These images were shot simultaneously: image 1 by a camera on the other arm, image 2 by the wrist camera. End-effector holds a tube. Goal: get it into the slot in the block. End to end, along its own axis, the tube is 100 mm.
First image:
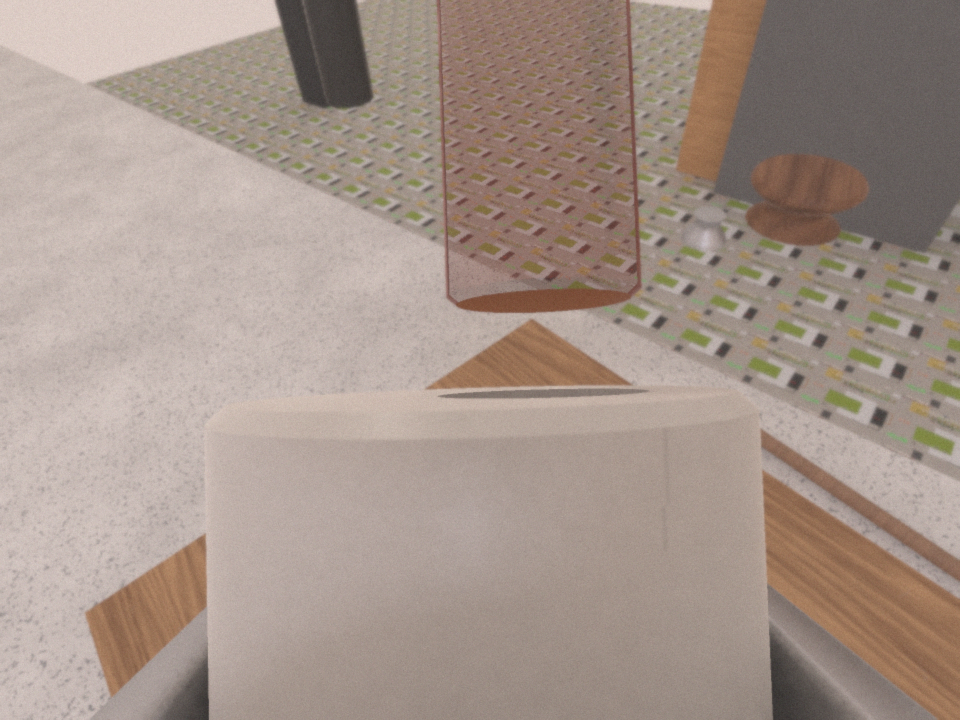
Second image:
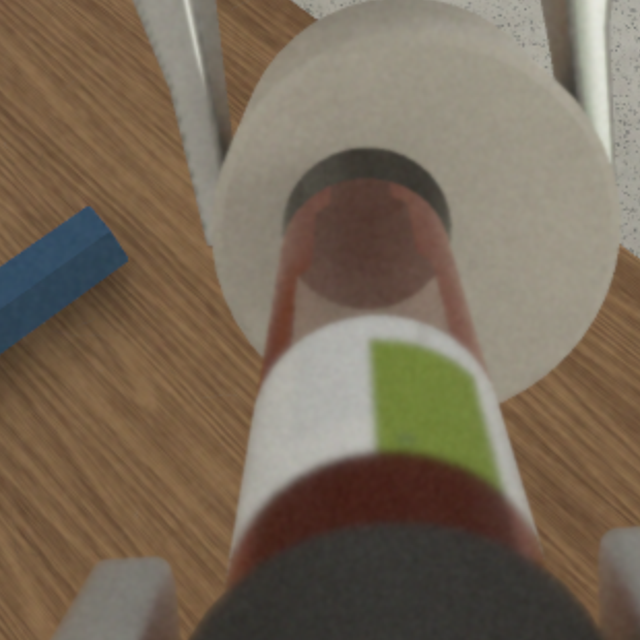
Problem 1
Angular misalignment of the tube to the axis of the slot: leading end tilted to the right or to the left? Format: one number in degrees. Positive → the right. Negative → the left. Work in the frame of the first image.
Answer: 0
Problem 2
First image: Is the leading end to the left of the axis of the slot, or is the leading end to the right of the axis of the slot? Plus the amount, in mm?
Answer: 0 mm
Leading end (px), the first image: (542, 302)
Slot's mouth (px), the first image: (541, 392)
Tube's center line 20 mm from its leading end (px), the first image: (536, 144)
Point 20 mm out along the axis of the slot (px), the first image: (536, 232)
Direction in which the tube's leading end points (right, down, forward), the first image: [0.03, 1.00, -0.03]
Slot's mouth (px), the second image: (367, 229)
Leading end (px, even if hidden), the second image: (365, 258)
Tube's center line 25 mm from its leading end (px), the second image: (370, 330)
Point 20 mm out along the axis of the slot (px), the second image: (370, 277)
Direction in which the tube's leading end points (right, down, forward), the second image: [-0.03, -0.20, 0.98]
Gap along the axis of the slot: 11 mm
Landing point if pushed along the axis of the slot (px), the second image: (364, 233)
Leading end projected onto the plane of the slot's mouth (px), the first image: (545, 392)
